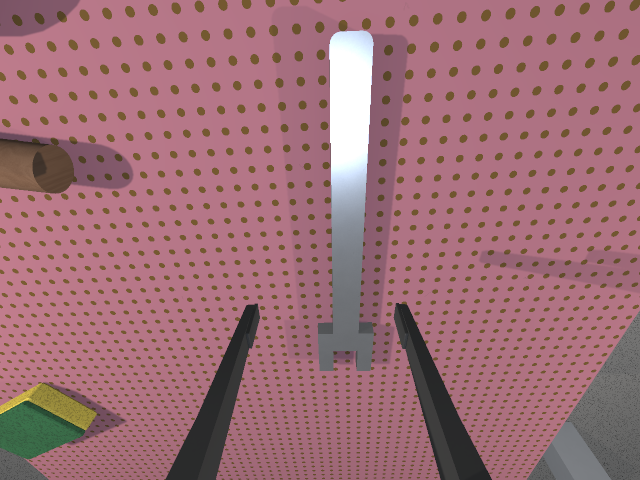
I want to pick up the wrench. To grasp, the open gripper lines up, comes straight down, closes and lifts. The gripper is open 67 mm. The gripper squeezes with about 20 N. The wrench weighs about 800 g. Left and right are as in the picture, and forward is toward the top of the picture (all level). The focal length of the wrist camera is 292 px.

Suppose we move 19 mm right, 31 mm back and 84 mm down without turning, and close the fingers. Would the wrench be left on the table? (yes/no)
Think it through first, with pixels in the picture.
Open fingertips: (307, 264) and (391, 264)
Their height above the table: 10 mm
Way in: clear.
The fingers overlap it by 4 mm from their tips.
Width at the pads: 23 mm
Once gripped, the pads press on it head-on.
Weight: about 800 g
Center of mass: (346, 263), 2 mm horizontally from the middle of where it's gripped
The pads can hold that.
Answer: no

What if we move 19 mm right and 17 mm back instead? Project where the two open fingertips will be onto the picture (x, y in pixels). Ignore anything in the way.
(299, 334) and (427, 334)

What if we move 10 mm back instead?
(261, 325) and (391, 325)
